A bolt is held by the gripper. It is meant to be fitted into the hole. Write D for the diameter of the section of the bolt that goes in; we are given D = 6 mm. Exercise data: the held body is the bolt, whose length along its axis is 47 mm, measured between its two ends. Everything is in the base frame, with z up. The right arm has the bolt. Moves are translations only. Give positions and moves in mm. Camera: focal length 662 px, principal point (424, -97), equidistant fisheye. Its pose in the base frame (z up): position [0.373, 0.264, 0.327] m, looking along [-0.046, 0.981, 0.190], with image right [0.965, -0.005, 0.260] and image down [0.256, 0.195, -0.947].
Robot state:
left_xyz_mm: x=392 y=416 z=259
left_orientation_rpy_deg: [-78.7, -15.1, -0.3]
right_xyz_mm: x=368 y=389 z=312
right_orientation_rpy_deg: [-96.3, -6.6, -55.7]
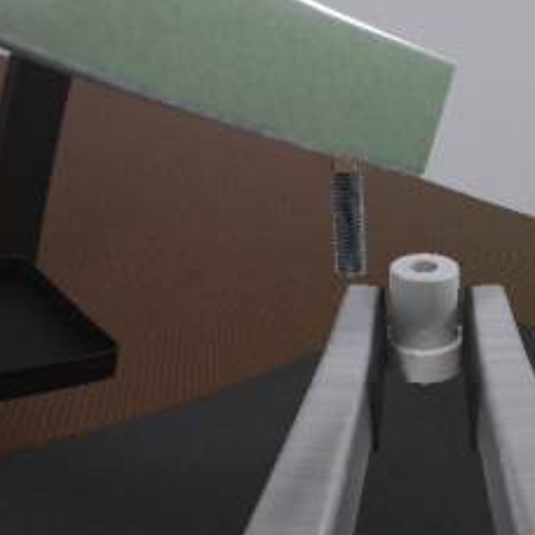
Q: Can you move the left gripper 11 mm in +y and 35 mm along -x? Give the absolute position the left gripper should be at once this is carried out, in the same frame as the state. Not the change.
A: x=357 y=427 z=259
